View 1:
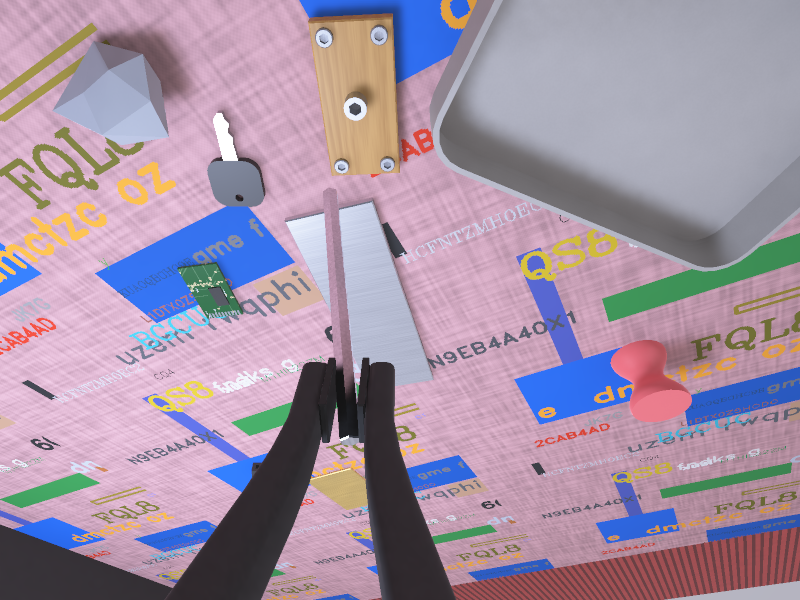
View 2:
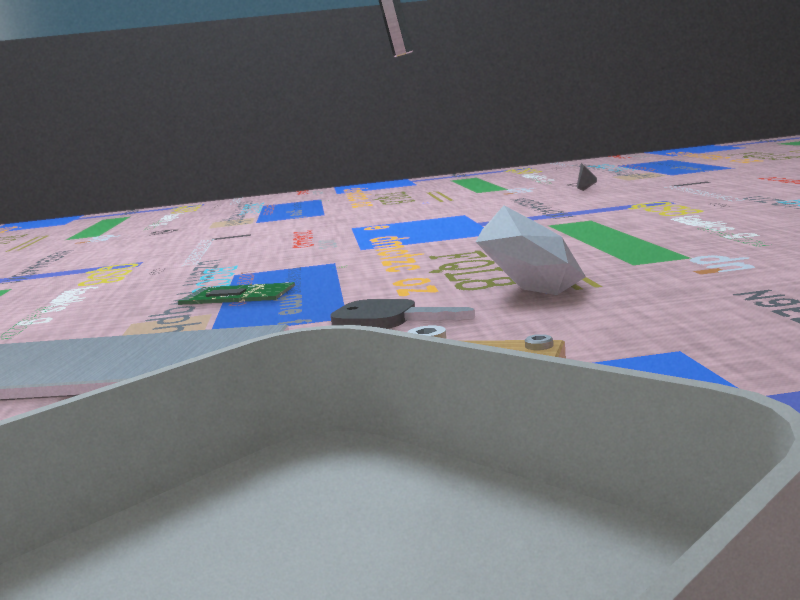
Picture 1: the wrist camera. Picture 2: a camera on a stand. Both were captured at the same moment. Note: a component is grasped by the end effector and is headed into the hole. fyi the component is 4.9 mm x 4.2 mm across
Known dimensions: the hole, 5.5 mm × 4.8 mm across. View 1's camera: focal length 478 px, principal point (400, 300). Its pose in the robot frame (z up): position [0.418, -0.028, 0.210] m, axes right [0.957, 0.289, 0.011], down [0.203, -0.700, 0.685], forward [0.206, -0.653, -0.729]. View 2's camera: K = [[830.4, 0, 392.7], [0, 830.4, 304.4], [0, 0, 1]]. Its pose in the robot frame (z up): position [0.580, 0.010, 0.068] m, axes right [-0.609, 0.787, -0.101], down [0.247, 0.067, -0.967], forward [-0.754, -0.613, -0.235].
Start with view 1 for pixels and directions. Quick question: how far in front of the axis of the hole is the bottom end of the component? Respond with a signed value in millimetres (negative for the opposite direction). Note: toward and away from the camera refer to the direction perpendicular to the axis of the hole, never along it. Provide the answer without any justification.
-2

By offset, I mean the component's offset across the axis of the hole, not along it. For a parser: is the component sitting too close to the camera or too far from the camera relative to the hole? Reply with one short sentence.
It is too far from the camera.

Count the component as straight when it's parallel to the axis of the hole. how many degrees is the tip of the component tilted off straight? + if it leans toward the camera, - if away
+6°

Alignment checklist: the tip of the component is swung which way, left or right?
left

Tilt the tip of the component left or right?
Right

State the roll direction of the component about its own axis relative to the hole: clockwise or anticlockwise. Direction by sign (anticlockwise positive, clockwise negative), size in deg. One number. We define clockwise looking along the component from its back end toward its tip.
3

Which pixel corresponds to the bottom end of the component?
(330, 192)

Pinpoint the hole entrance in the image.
(355, 109)

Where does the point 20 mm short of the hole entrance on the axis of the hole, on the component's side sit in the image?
(352, 130)

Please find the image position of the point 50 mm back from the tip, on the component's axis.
(340, 320)

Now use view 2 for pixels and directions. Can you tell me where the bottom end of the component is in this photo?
(403, 54)

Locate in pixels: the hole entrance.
(426, 330)

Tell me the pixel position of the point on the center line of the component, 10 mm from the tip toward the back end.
(391, 9)

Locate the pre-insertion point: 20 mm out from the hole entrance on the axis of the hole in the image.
(418, 249)

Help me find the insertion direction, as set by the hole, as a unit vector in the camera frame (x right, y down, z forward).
[0.10, 0.97, 0.24]

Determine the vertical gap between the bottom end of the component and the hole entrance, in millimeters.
65 mm

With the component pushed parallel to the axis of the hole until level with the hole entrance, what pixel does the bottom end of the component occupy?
(429, 326)

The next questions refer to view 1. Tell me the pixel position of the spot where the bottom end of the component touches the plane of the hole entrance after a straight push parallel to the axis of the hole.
(345, 110)
